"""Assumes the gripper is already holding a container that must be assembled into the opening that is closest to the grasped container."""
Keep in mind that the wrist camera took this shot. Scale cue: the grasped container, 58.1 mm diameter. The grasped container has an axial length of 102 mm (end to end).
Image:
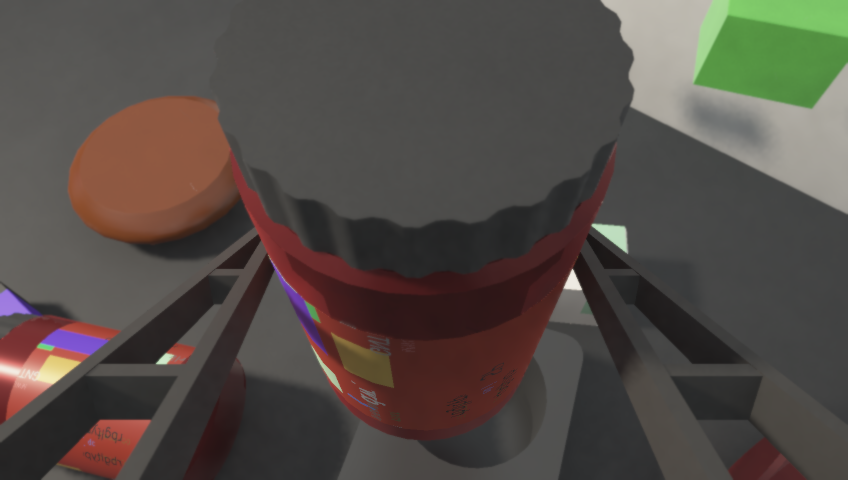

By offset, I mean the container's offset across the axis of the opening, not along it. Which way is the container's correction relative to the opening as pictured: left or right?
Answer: Right
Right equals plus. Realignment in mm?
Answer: 17.4 mm
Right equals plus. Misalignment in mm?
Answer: -17.4 mm
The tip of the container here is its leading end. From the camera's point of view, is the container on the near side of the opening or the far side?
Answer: The near side.
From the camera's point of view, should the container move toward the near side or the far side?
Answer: Toward the far side.
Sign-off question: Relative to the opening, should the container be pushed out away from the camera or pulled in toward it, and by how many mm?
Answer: Out away from the camera, 11.4 mm
